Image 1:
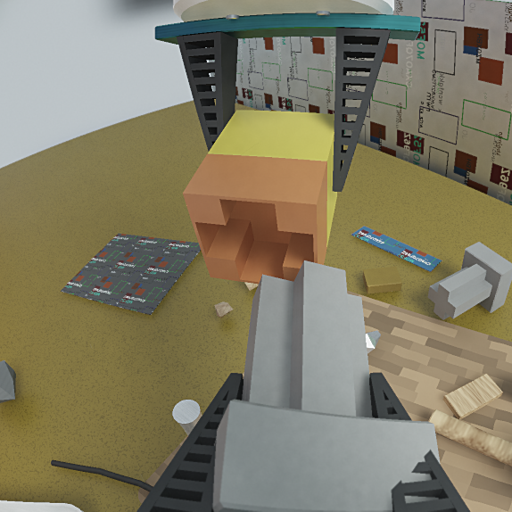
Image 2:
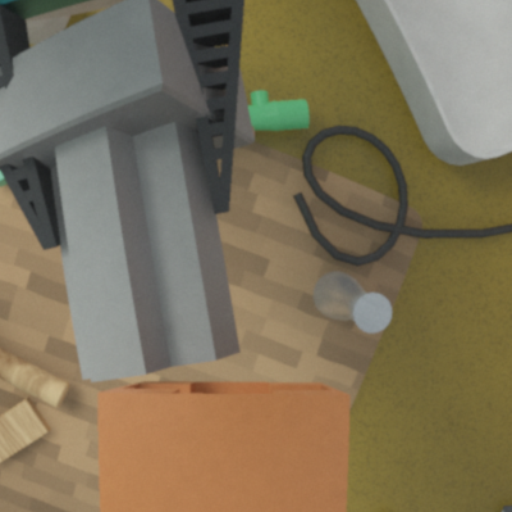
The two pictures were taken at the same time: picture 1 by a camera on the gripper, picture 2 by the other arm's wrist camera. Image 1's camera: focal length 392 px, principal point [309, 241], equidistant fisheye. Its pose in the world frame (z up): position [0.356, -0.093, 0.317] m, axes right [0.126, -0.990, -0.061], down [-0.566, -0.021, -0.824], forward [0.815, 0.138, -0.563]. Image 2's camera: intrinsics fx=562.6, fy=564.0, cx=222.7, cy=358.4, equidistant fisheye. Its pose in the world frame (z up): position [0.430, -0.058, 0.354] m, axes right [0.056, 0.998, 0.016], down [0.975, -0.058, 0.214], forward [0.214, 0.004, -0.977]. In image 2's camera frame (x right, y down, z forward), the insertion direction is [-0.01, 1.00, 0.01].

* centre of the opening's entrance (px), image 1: [254, 246]
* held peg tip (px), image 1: [306, 298]
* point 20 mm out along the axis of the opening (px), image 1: [238, 293]
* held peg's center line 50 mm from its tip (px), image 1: [305, 428]
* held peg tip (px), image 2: [159, 366]
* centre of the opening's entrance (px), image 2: [228, 386]
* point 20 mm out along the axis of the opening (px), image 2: [228, 289]
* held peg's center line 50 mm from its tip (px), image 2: [126, 169]
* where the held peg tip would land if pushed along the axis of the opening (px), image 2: [159, 381]
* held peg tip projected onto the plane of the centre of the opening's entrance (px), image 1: [308, 290]
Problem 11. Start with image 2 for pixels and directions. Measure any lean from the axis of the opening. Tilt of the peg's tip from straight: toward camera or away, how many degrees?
Away, 3°
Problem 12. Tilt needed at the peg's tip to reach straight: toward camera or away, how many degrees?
Toward, 3°
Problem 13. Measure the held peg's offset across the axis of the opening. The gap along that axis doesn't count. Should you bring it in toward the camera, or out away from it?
In toward the camera
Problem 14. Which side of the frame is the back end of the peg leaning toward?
Left
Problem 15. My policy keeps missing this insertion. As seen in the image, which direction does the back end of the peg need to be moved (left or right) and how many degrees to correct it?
Right, 10 degrees
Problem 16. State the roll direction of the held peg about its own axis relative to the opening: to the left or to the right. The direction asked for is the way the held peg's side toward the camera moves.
left
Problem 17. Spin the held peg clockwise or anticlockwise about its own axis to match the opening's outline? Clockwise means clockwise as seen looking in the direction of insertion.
anticlockwise
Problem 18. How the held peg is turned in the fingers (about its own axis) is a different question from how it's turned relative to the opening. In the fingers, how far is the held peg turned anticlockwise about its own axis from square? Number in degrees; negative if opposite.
-20
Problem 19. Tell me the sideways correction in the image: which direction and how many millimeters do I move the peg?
Right, 15 mm
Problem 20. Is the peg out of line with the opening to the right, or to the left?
left
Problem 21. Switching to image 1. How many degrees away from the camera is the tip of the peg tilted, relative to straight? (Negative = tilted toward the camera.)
6°
